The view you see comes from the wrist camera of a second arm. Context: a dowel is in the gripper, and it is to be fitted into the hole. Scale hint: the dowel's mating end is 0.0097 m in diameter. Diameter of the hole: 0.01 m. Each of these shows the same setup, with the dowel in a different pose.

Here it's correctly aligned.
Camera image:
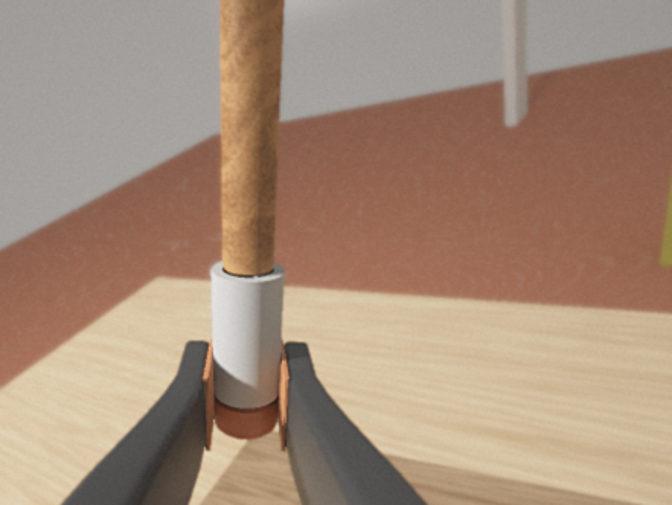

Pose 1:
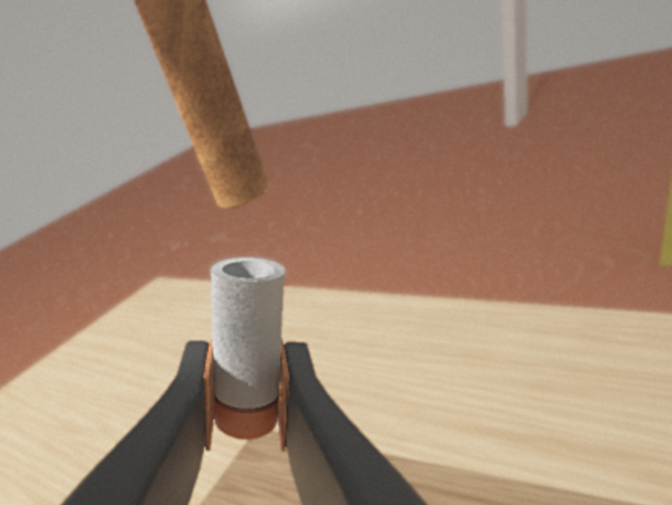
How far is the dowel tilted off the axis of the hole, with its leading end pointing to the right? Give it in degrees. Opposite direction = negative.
21
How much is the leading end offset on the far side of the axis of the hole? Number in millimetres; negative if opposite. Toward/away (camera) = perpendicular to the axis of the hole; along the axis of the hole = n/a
-1
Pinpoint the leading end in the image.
[244, 196]
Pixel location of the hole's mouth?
[248, 269]

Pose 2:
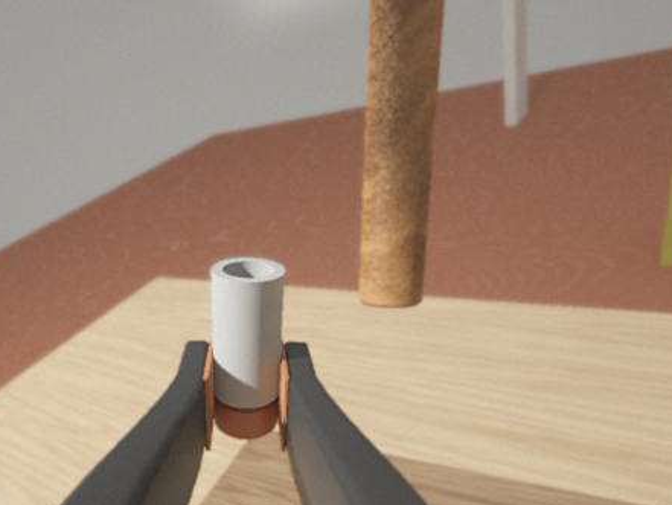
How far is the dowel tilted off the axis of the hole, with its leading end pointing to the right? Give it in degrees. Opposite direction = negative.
4
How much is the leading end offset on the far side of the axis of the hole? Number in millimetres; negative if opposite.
-15
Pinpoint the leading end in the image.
[390, 303]
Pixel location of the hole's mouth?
[248, 269]

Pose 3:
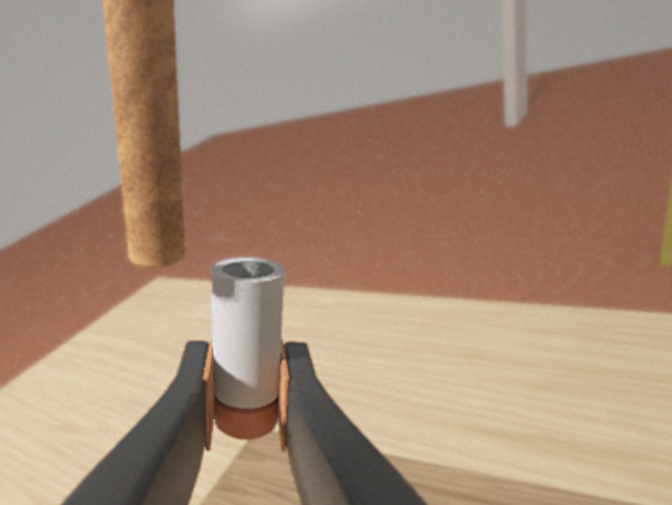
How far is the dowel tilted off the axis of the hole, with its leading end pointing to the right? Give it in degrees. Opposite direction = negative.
0
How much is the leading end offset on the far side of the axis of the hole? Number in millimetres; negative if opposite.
-6
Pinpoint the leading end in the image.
[158, 259]
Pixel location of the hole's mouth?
[248, 269]
